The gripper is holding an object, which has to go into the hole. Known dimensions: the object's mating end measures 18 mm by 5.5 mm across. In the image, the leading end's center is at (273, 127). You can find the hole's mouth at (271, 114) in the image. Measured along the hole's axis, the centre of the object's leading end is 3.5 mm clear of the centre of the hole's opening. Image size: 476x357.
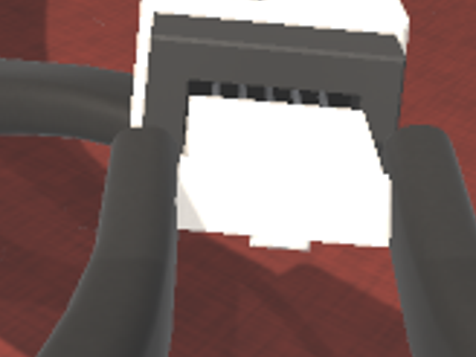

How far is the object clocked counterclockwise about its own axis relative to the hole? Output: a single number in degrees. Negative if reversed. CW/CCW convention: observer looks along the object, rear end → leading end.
0
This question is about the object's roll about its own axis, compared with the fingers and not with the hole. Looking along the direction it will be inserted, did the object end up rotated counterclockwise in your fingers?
No
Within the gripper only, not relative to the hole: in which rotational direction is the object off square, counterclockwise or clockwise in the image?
Clockwise
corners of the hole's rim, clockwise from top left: (188, 79), (361, 95), (355, 149), (182, 134)
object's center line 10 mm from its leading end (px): (279, 168)
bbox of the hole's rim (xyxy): [182, 79, 361, 149]
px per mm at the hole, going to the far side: 9.0
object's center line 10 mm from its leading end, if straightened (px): (278, 168)
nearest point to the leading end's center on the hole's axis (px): (273, 127)
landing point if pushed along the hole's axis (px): (271, 114)
